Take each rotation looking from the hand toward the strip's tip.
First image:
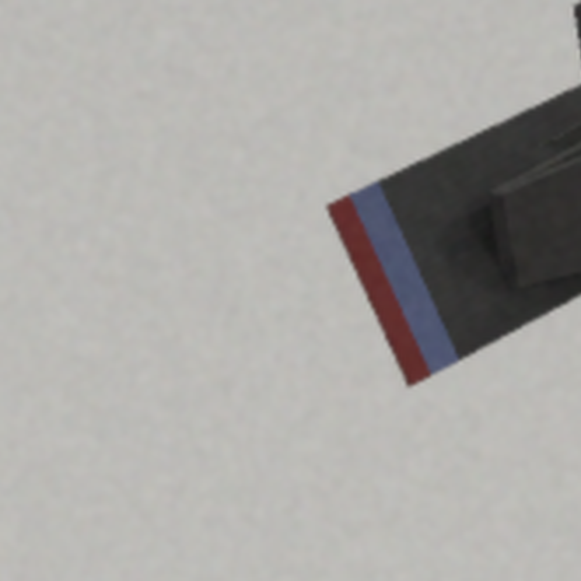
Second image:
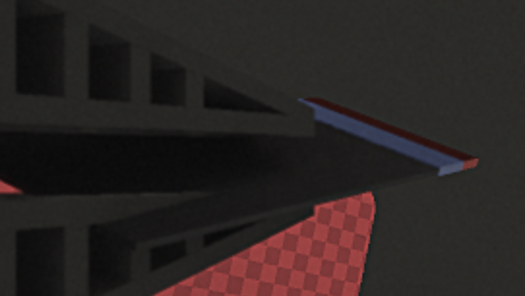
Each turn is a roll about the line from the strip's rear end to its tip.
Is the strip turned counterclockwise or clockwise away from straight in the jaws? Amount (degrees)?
19° clockwise
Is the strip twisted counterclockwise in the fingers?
no
